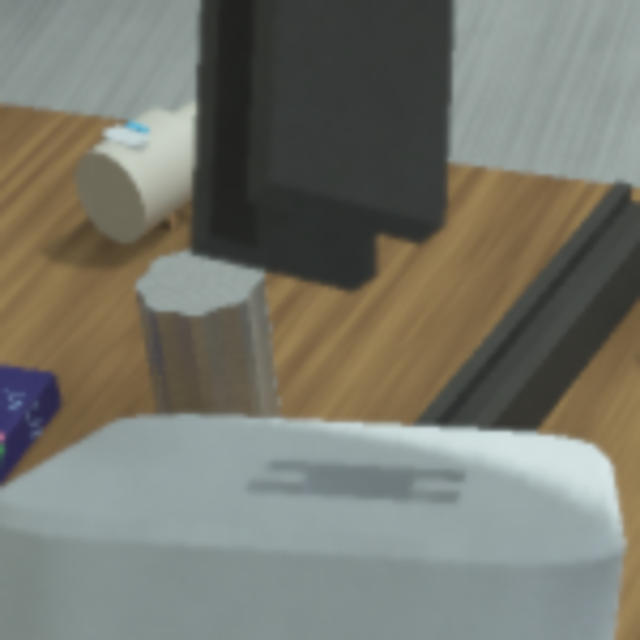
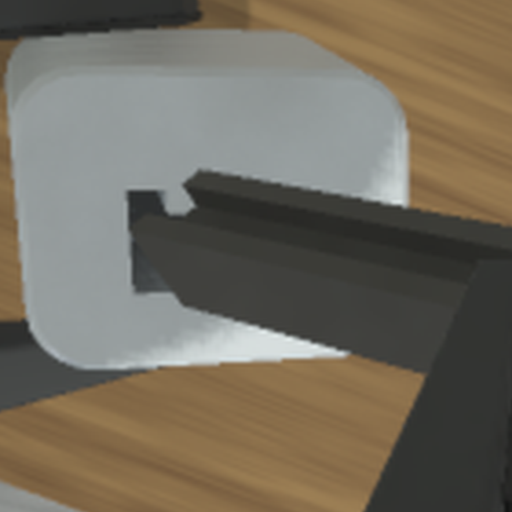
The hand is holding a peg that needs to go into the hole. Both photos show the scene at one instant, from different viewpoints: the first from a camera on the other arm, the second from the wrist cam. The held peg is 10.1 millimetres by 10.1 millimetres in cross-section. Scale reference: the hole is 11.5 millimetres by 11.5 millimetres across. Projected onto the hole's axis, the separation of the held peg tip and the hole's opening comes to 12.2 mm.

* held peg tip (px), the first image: (314, 240)
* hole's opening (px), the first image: (358, 480)
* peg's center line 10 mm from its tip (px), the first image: (322, 51)
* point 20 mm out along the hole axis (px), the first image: (380, 77)
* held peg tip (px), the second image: (191, 237)
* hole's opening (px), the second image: (185, 241)
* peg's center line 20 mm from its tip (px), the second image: (305, 264)
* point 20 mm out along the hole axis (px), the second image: (206, 283)
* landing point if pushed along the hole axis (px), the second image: (179, 214)
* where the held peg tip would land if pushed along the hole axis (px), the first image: (304, 479)
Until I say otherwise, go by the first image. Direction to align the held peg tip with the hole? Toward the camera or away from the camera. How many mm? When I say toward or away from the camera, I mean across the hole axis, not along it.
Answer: away, 0.2 mm
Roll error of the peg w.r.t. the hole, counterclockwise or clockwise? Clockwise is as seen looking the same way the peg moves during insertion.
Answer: counterclockwise
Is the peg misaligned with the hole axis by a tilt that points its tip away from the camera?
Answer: no
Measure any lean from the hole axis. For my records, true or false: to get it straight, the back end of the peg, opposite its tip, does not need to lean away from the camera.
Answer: True
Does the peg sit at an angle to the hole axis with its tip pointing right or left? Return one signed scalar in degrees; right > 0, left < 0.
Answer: 0.4
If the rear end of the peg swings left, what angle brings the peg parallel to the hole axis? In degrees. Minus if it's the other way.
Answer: -0.4
